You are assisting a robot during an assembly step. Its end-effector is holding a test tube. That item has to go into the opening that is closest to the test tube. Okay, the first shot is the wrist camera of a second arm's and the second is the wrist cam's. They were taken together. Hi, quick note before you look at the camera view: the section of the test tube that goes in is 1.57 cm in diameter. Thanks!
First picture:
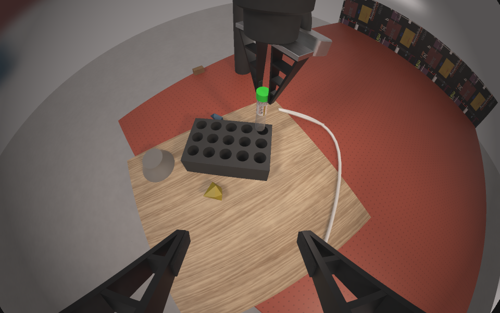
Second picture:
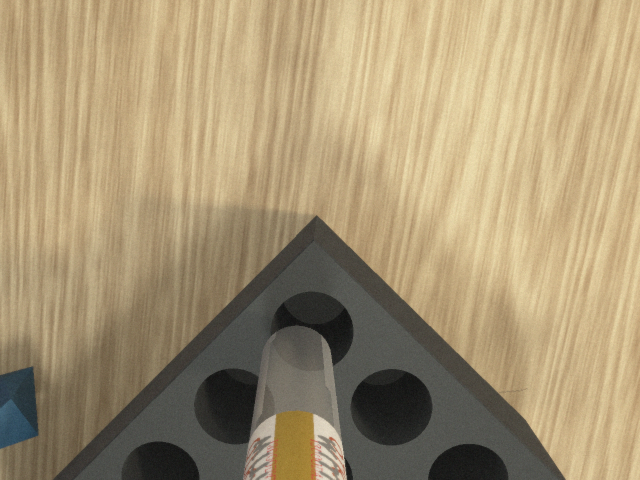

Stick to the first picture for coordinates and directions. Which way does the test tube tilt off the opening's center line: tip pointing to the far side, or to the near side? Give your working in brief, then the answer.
If it were straight, the test tube would be seen about 40° from end-on
It's seen about 36° from end-on
Its rear end leans 40 - 36 = 4° to the near side, so its tip points to the far side
Final answer: far side
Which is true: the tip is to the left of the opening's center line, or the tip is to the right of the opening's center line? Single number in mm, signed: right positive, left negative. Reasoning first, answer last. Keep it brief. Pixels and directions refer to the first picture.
Tip at (259, 127), opening at (262, 130)
Gap along the axis ≈ 6.4 mm
Pushed straight in, it lands at (259, 130)
Its miss has a component of 3.0 px left
Scale that way ≈ 0.59 px/mm
Offset = 3.0 / 0.59 = 5.1 mm
Final answer: -5.1
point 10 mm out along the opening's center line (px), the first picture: (262, 126)
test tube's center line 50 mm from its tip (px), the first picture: (261, 107)
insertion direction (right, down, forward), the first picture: [-0.01, 0.53, 0.85]
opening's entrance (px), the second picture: (312, 331)
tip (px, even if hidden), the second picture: (296, 356)
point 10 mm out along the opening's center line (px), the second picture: (310, 346)
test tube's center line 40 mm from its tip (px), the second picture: (295, 452)
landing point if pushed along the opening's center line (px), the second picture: (298, 347)
